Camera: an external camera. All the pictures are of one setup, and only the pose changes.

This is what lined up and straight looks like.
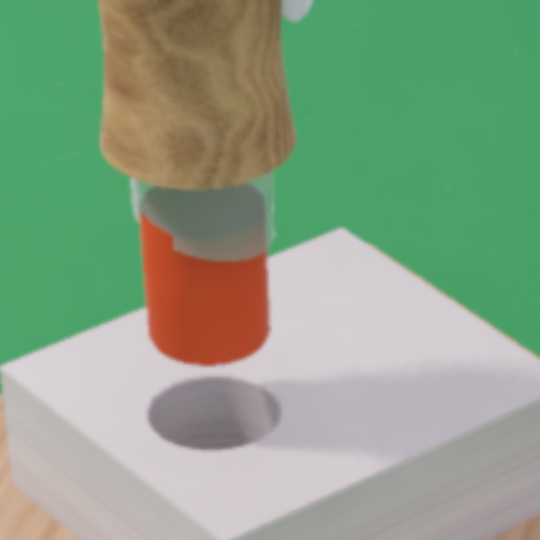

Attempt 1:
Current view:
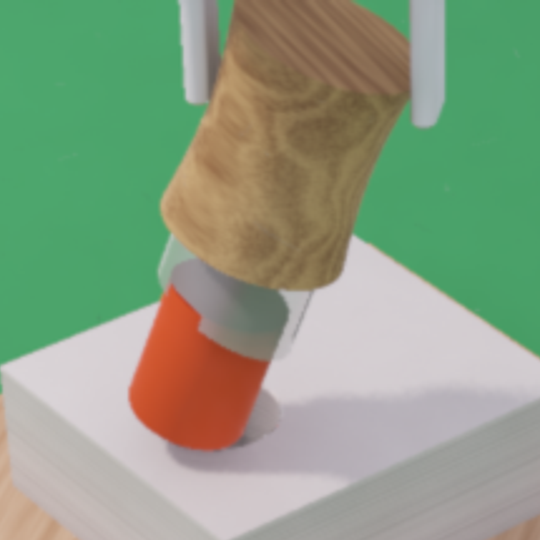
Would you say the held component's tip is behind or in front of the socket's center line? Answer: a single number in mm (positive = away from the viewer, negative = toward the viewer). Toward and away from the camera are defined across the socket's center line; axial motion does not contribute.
-8.0

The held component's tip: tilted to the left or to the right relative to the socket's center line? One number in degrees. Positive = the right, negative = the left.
-21

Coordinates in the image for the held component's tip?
(184, 414)

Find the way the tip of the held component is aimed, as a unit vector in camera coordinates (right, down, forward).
[-0.39, 0.73, 0.56]
